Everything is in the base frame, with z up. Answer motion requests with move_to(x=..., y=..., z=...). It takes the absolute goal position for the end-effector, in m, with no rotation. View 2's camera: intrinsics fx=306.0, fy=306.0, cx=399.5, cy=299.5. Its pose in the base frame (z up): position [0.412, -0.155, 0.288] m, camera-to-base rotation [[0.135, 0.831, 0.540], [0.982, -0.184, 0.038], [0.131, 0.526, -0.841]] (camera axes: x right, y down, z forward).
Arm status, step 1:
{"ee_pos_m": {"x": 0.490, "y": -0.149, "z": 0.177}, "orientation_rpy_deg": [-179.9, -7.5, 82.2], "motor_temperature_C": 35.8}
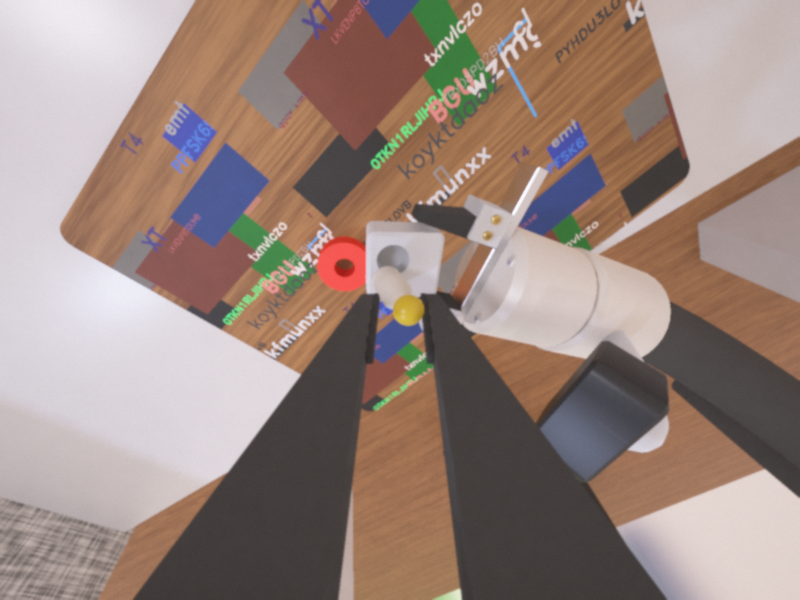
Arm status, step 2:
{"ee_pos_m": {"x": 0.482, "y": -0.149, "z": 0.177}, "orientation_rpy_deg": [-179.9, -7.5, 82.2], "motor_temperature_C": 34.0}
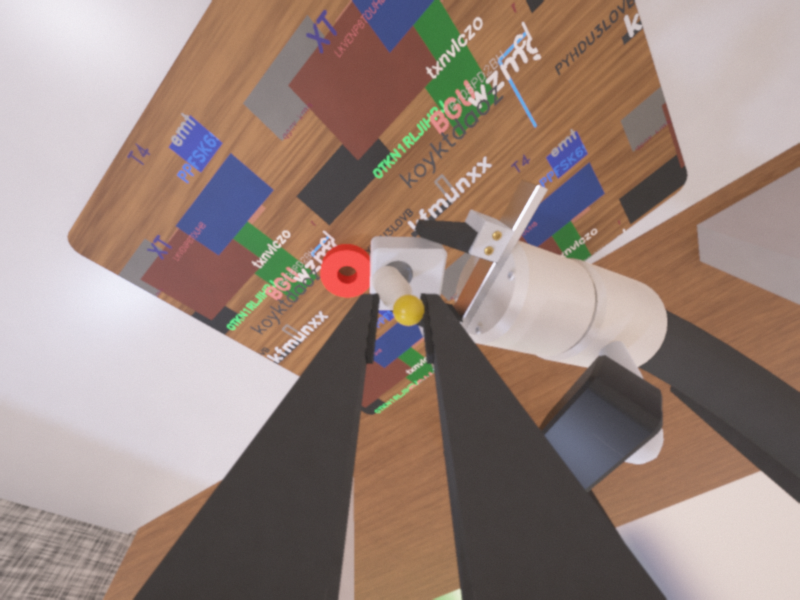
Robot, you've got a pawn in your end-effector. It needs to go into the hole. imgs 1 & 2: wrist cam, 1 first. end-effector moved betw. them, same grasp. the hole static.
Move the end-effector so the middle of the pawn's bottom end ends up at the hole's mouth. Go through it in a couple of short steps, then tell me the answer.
Now at {"x": 0.482, "y": -0.149, "z": 0.177}
Move by {"x": 0.000, "y": 0.006, "z": -0.002}
x: 0.482 + 0.000 = 0.482
y: -0.149 + 0.006 = -0.143
z: 0.177 - 0.002 = 0.175
=> move_to(x=0.482, y=-0.143, z=0.175)
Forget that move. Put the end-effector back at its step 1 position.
move_to(x=0.490, y=-0.149, z=0.177)
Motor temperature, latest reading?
34.0 C
